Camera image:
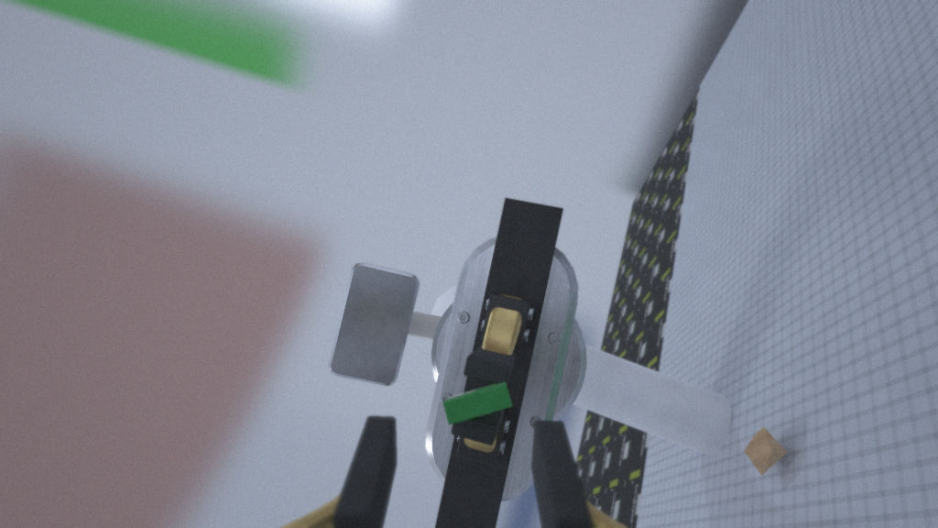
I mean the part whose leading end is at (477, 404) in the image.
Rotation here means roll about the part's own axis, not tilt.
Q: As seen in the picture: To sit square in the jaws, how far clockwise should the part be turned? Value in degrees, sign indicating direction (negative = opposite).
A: 29
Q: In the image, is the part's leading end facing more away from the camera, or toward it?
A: toward
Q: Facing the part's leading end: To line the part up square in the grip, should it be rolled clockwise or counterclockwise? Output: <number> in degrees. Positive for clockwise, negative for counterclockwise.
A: 29
